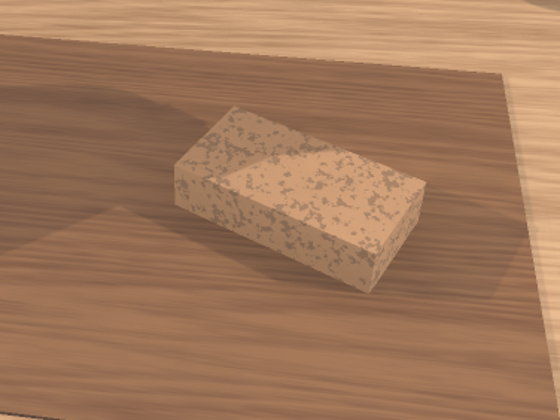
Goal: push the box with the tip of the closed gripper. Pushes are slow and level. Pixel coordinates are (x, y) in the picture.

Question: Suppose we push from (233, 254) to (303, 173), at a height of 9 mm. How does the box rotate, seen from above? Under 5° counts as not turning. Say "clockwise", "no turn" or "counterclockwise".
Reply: clockwise
